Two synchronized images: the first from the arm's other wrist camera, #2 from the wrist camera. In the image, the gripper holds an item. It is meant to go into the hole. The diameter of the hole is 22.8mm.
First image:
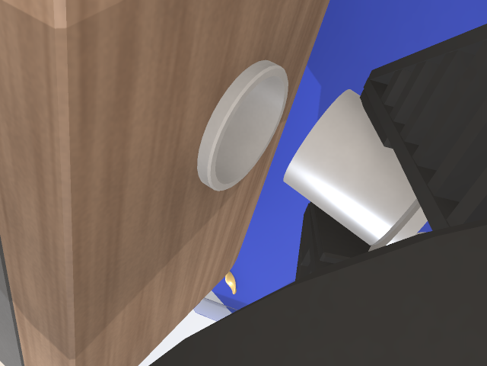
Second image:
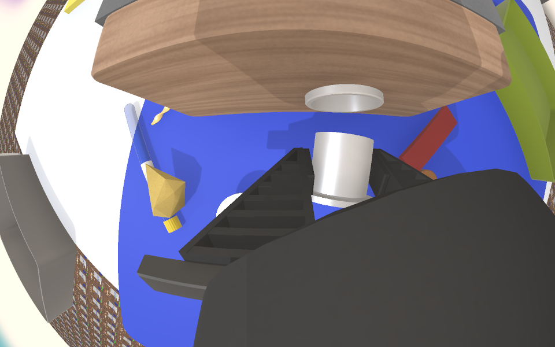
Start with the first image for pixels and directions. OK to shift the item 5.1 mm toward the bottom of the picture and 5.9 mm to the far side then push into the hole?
No. That move goes the wrong way. Swing the item's tail end 6° toward the top of the picture and 4° to the near side, pivoting on its leading end. Move the item 5.1 mm toward the bottom of the picture and 5.9 mm to the near side. Then slide it straight in.
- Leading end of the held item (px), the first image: (316, 137)
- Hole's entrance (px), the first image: (252, 132)
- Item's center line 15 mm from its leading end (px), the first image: (382, 182)
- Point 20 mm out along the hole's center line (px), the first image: (345, 184)
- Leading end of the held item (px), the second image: (344, 137)
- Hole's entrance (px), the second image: (344, 104)
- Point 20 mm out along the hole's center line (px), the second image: (346, 164)
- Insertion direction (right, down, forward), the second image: [-0.01, -1.00, -0.08]
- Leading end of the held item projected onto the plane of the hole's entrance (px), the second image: (343, 109)
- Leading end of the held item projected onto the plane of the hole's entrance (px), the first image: (273, 114)
